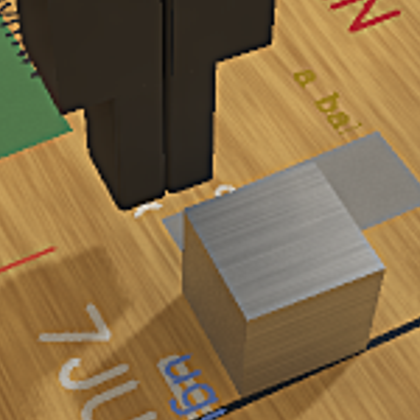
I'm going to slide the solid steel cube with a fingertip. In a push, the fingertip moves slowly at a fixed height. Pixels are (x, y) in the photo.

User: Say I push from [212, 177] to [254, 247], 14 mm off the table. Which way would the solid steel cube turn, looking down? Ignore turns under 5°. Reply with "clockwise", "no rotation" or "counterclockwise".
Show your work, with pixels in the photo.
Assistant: In the photo, it goes mostly down.
The center of mass is at [277, 280].
The push's line passes through the center of mass.
Pushing down, through the center of mass, slides it with almost no turn.
Answer: no rotation
